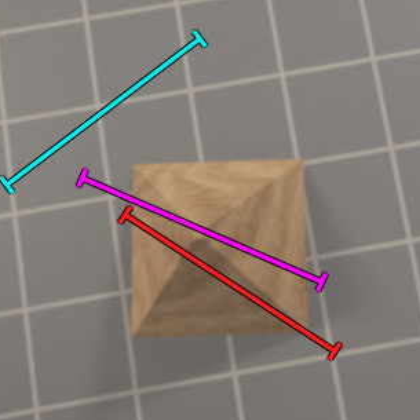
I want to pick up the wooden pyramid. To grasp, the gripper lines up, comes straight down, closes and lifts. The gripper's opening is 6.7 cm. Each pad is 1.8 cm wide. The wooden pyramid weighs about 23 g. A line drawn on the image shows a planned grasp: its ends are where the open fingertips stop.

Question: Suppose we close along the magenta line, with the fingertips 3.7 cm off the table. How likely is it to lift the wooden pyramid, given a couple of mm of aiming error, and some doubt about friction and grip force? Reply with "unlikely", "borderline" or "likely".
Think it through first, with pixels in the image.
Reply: Open fingertips: [82, 177] and [321, 282]
Way in: clear.
The fingers overlap it by 0.3 cm from their tips.
They meet a corner or a slope.
That's too steep for friction to hold.
Answer: unlikely
